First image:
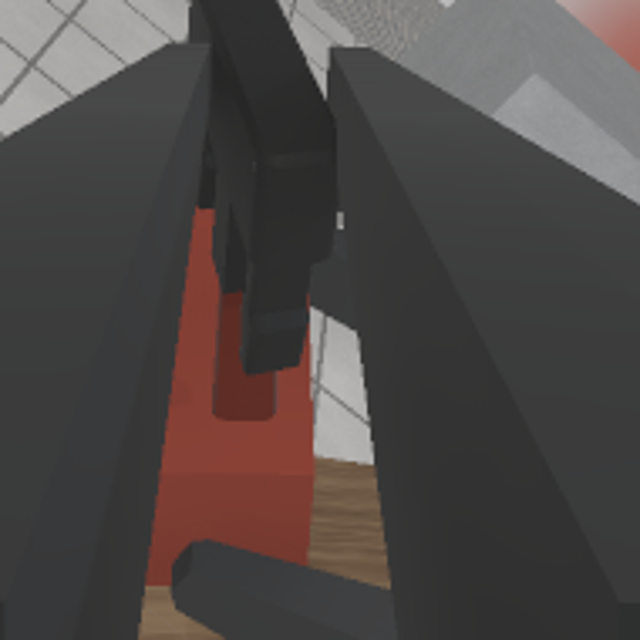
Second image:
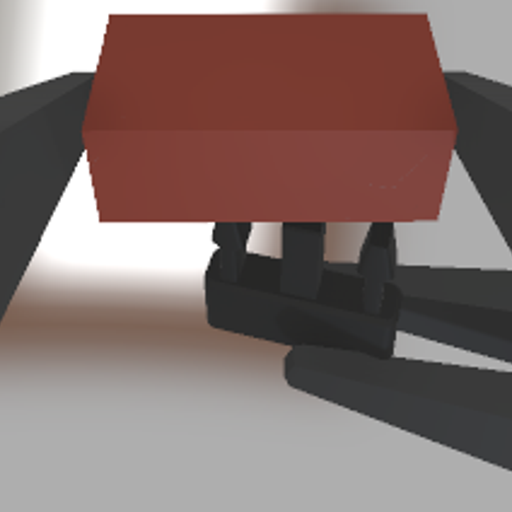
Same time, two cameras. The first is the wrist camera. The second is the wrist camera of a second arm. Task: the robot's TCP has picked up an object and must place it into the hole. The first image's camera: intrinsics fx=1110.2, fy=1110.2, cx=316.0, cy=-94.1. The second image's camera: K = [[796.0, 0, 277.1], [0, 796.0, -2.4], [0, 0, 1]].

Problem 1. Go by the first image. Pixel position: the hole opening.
(247, 306)
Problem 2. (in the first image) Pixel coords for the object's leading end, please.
(242, 272)
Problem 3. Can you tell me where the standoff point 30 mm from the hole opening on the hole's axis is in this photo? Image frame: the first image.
(253, 144)
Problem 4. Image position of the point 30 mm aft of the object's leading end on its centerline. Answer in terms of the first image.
(257, 98)
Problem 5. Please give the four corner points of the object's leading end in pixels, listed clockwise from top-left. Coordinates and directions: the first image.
(192, 193), (240, 186), (301, 366), (245, 376)
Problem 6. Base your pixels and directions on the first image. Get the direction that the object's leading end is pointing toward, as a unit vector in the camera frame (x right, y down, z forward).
[-0.09, 0.88, 0.46]
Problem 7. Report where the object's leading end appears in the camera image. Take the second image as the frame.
(304, 215)
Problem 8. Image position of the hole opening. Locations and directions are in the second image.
(282, 180)
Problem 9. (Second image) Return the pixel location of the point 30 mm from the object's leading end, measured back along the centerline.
(301, 307)
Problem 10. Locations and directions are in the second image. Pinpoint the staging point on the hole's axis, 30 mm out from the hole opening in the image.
(279, 276)
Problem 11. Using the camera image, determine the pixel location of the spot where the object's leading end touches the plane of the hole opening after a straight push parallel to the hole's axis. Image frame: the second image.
(306, 177)
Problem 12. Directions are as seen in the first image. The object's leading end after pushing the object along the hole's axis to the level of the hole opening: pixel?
(240, 330)
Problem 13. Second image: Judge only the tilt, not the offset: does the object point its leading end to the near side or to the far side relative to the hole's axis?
Far side
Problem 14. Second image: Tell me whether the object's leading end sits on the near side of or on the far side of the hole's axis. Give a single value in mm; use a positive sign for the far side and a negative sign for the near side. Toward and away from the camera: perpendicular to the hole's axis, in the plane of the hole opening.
1
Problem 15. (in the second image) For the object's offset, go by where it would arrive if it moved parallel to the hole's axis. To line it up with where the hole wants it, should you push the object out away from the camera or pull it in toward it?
Pull in
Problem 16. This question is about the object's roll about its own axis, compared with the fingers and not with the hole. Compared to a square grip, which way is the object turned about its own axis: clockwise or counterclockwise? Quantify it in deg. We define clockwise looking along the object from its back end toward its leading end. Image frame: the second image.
Counterclockwise, 15°
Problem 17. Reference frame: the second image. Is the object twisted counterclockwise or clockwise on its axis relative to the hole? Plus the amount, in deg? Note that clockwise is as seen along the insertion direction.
Counterclockwise, 15°
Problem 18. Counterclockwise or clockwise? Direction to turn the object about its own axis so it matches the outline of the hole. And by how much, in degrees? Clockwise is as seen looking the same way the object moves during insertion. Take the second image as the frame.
Clockwise, 15°
